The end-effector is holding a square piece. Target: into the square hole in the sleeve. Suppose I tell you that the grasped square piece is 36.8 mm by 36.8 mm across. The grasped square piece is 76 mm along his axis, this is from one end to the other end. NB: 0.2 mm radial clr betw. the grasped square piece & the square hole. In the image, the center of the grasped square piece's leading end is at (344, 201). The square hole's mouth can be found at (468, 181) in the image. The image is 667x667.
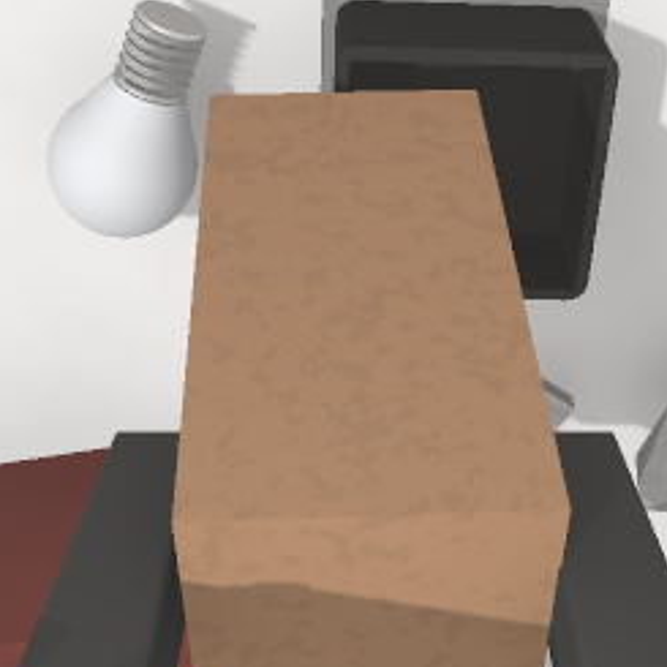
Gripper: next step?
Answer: Tilt the square piece's tail end 9 deg towards the camera, pivoting on its tip. Twist it 2 deg clockwise, as seen from its tail end. Shift the square piece 18.7 mm right and 2.1 mm away from the camera. Then guide it straight in.

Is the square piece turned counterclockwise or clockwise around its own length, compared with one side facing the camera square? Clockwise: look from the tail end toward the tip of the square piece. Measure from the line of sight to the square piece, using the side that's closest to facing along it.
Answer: clockwise

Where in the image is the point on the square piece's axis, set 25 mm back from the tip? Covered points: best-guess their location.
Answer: (350, 310)

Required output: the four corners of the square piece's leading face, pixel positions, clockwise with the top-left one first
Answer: (209, 94), (476, 89), (461, 294), (227, 300)

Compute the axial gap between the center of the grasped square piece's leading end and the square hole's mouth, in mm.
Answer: 6.5

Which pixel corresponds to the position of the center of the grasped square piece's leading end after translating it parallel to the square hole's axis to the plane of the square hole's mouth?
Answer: (344, 182)
